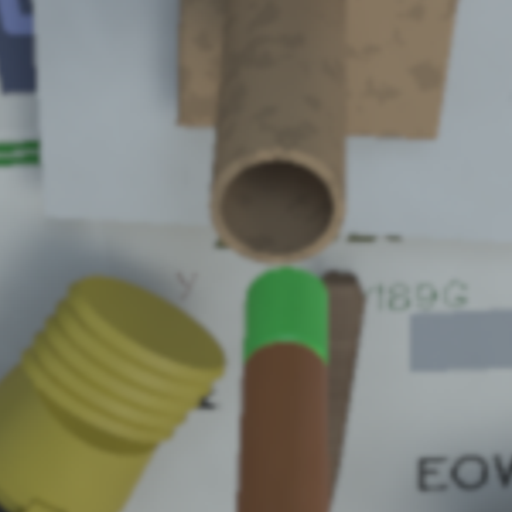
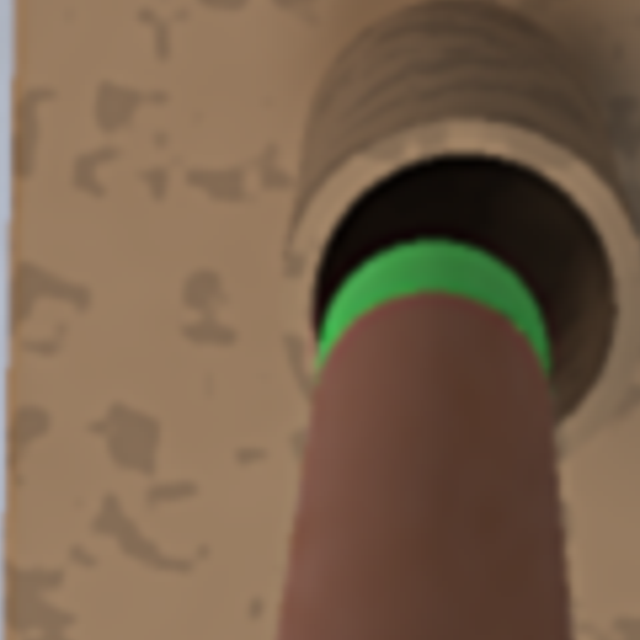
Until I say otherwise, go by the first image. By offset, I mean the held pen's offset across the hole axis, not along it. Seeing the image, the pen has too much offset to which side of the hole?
The right

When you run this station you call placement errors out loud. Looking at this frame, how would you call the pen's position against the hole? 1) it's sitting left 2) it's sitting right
2

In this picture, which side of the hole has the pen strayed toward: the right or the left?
It has strayed toward the right.
